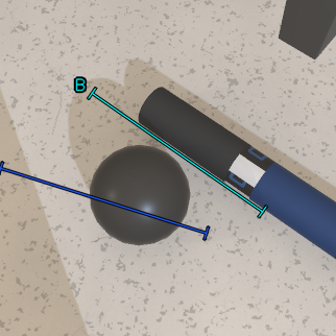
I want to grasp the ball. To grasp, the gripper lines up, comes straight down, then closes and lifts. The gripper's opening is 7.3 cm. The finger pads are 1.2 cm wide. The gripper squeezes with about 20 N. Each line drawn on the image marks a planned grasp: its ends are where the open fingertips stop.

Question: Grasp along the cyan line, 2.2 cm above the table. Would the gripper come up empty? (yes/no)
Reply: yes
